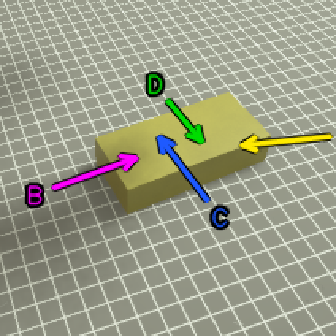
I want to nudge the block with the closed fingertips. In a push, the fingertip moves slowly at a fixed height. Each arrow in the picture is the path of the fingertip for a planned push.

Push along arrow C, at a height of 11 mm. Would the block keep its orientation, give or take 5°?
No.
